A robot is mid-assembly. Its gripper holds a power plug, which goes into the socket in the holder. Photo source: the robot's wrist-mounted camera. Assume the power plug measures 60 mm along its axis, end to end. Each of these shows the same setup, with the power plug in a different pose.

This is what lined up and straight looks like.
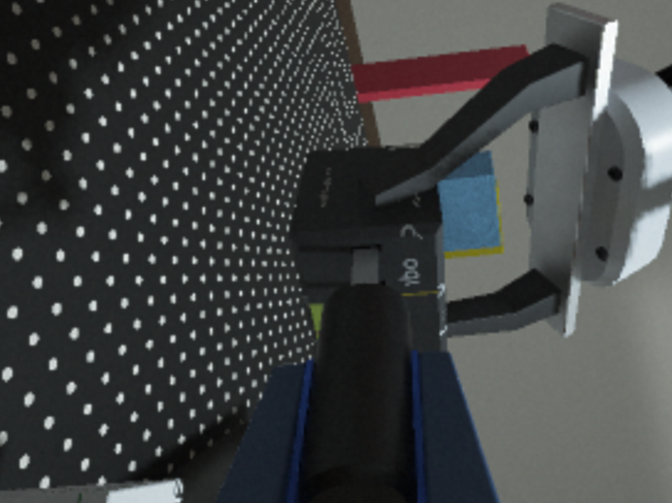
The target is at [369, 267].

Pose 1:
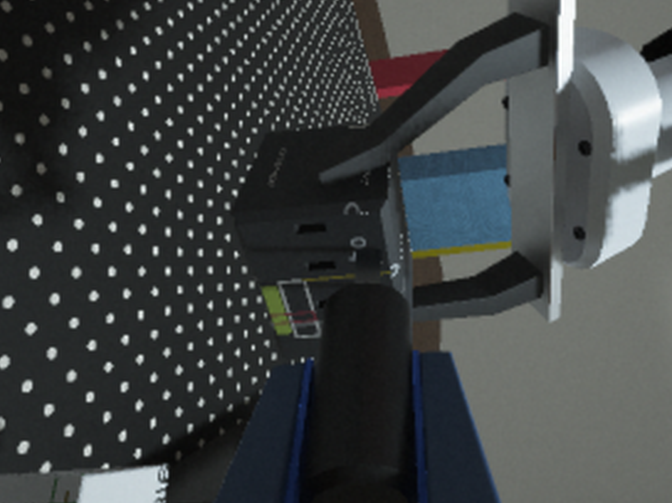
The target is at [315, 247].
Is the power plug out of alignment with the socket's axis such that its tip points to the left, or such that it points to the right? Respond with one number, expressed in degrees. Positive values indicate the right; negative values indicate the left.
-2

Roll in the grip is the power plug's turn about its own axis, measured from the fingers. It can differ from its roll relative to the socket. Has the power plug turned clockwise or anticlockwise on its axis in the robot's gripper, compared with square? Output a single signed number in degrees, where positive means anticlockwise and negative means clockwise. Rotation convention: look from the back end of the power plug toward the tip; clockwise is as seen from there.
-5

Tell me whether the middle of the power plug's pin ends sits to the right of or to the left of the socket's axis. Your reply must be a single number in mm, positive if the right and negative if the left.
14.3

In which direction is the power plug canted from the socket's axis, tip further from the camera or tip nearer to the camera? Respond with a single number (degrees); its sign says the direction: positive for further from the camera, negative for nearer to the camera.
1

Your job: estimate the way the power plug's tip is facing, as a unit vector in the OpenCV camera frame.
[-0.07, -0.52, 0.85]

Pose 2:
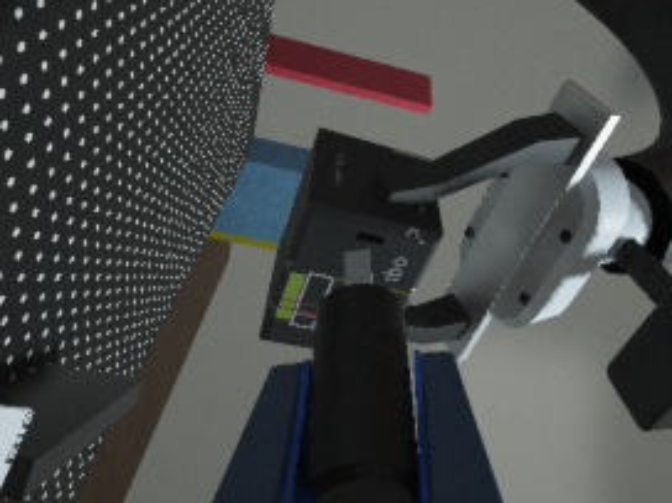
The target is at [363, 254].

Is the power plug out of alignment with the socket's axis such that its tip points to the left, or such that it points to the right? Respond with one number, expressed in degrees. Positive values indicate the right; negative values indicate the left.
-1

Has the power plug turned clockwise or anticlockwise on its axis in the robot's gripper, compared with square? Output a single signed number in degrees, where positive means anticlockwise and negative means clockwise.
0

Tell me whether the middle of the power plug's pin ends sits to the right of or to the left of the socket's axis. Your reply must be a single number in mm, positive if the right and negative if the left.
-0.7

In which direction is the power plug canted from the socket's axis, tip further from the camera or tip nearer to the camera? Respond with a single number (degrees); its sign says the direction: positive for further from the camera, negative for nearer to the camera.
2

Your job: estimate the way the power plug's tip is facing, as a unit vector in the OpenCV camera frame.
[-0.13, -0.50, 0.86]

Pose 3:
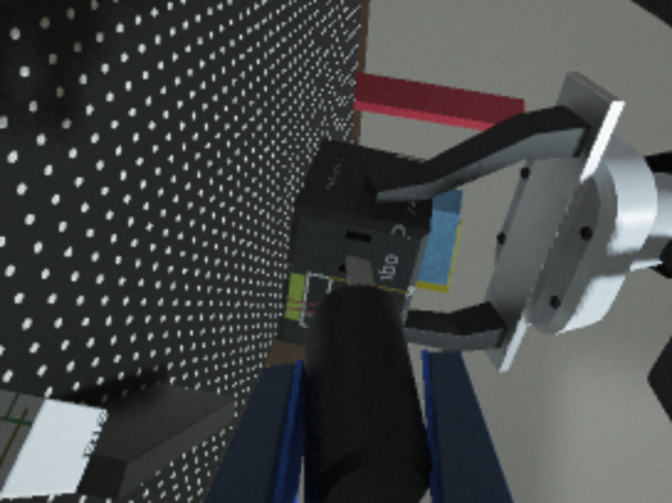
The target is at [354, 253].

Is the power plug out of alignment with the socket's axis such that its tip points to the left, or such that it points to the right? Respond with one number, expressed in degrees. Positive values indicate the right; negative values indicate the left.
-12

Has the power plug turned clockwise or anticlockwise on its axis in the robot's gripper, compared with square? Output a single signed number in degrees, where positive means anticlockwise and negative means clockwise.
-30

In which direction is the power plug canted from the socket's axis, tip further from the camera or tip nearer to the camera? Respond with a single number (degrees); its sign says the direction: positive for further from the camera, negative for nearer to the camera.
6

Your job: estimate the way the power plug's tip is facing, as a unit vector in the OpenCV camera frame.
[-0.20, -0.43, 0.88]

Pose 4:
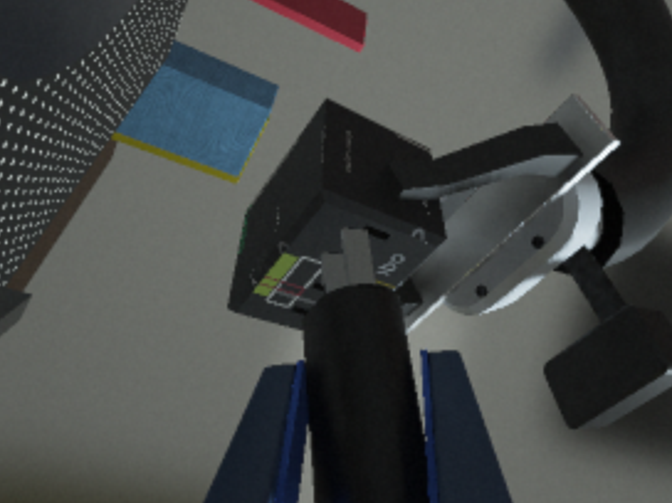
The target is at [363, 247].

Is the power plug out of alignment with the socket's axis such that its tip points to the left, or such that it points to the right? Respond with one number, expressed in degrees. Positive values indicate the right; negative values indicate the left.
-6

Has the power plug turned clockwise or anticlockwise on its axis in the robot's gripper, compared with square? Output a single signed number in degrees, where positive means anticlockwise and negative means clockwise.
-32

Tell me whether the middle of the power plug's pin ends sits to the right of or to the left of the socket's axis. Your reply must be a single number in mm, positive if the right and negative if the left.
-5.1

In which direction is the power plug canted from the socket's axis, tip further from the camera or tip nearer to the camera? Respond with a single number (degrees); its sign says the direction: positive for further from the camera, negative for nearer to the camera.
-14

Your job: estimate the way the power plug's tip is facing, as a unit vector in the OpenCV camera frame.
[-0.20, -0.80, 0.57]

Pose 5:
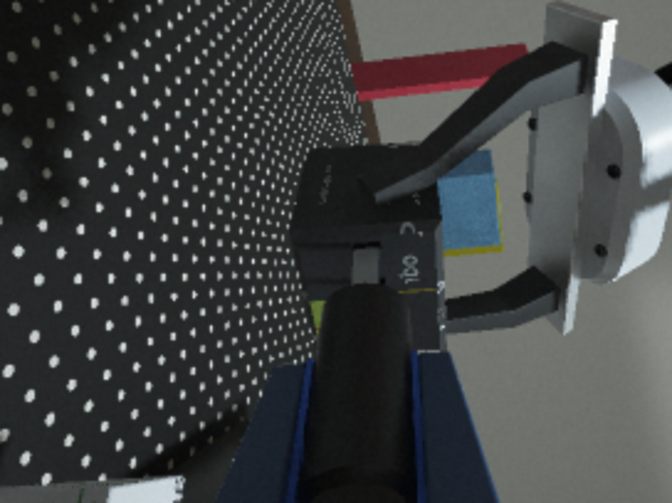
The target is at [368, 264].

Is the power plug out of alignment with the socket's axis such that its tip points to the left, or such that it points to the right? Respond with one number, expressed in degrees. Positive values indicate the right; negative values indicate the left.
0

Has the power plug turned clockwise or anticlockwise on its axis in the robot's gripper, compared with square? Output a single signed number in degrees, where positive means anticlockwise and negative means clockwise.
0

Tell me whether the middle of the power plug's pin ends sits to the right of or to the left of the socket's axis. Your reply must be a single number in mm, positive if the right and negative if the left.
0.2

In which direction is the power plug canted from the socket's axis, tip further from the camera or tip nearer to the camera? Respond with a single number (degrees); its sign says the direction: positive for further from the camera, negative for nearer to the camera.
0

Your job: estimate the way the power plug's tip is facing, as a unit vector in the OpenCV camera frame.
[-0.07, -0.52, 0.85]
